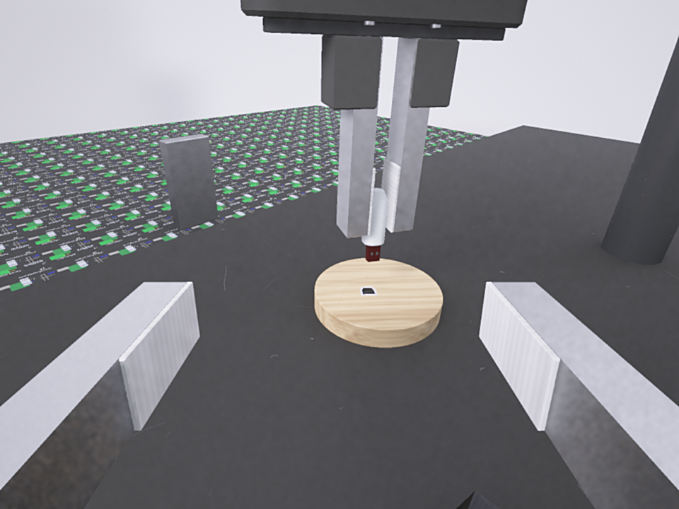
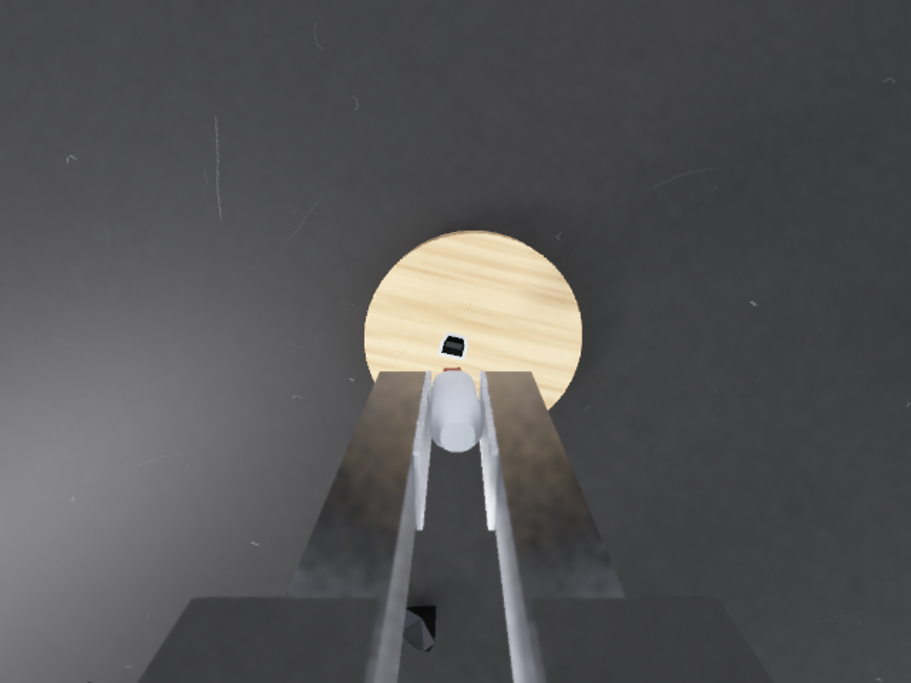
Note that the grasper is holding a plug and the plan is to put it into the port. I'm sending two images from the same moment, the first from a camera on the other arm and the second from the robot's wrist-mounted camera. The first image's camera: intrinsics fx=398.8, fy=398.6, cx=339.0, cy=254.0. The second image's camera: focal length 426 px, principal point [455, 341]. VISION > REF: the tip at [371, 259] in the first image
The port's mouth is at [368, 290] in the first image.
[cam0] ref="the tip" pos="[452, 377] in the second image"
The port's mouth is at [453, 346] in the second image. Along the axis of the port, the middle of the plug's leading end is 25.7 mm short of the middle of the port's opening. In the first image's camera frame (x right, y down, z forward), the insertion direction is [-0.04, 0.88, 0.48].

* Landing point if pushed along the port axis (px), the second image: [452, 352]
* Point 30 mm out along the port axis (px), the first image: [371, 251]
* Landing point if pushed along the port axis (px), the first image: [368, 293]
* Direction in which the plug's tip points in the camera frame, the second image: [-0.04, -0.23, 0.97]
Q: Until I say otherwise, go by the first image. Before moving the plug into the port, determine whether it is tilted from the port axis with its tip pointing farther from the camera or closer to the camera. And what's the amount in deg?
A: 5° closer
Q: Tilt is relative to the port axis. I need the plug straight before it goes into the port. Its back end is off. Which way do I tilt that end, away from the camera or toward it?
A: Toward the camera.
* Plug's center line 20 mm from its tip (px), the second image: [454, 398]
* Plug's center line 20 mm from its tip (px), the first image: [373, 230]
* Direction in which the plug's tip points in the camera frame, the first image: [-0.04, 0.92, 0.39]
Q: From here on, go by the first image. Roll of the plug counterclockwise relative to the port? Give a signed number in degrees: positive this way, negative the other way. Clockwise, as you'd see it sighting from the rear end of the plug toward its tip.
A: 13
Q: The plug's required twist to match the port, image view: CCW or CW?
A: CW
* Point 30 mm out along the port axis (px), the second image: [454, 375]
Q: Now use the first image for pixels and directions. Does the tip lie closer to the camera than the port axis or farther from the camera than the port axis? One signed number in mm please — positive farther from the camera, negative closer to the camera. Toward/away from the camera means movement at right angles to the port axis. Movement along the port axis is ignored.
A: -2.6
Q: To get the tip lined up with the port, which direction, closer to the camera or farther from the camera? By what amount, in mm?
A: 2.6 mm farther
